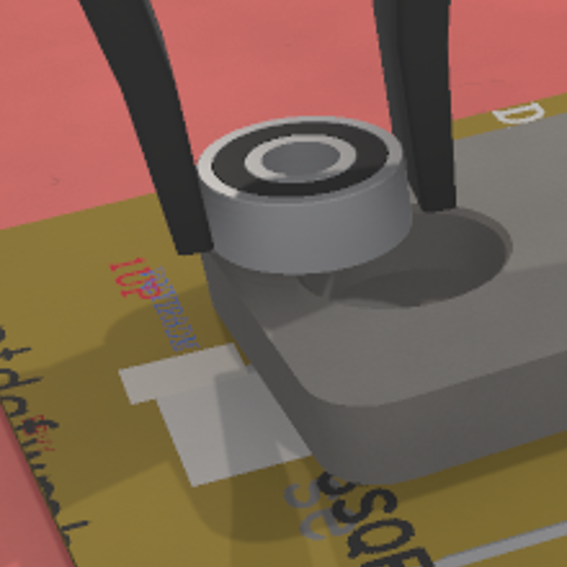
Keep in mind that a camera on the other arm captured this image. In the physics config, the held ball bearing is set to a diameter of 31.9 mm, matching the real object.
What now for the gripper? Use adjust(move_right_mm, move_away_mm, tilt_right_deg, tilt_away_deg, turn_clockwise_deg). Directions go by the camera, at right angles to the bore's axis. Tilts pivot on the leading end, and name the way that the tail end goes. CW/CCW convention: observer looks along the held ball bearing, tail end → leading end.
adjust(13.5, -9.2, -2, 0, 0)
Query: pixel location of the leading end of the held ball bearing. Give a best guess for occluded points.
(311, 225)
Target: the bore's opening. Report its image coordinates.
(403, 253)
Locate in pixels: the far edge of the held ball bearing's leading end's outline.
(305, 182)
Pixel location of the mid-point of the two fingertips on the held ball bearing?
(308, 198)
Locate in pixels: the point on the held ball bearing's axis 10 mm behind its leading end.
(302, 167)
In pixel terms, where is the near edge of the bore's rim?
(414, 303)
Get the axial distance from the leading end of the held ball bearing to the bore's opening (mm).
2.2 mm
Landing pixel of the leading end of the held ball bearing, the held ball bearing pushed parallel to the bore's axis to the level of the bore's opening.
(314, 238)
